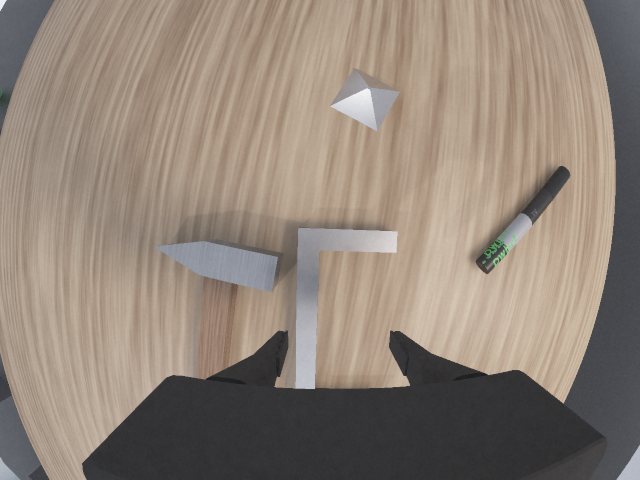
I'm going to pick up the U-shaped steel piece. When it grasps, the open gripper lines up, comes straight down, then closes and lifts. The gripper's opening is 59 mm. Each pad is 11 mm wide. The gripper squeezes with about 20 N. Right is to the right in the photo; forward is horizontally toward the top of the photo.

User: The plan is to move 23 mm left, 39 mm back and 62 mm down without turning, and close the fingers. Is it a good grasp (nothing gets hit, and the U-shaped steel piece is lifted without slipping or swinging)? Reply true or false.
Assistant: true

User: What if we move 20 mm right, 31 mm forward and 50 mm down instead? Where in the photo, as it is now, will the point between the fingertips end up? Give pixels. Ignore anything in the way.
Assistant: (363, 272)

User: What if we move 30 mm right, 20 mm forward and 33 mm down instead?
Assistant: (380, 291)

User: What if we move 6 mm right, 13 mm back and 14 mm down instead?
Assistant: (347, 350)

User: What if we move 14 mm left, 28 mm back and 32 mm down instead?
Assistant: (316, 357)

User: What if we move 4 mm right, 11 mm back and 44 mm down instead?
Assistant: (341, 329)

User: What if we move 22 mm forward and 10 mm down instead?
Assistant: (339, 299)
